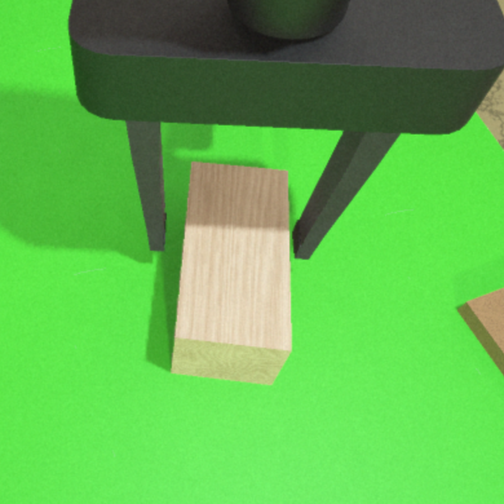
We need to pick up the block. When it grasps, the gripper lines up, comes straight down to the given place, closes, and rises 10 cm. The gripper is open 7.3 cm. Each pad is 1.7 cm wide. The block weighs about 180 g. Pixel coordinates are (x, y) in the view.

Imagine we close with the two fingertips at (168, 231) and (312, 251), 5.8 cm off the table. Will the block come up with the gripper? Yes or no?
No
